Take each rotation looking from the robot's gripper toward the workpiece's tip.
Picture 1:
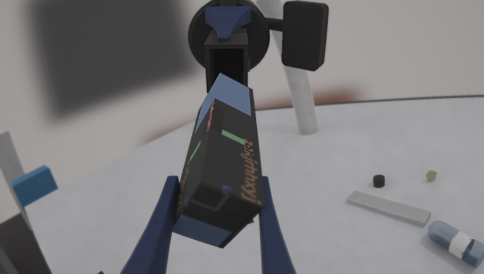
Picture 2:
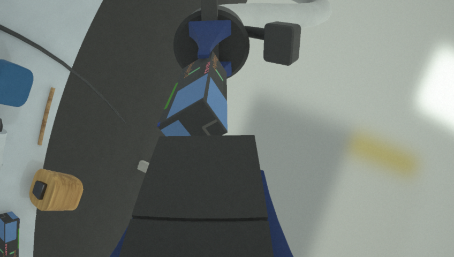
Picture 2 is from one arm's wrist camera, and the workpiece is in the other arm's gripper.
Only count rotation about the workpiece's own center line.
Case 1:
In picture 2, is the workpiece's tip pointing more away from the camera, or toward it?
Toward

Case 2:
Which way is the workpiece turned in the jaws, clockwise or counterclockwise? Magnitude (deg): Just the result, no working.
Clockwise, 30°

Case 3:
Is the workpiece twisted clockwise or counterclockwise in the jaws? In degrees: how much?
Clockwise, 30°
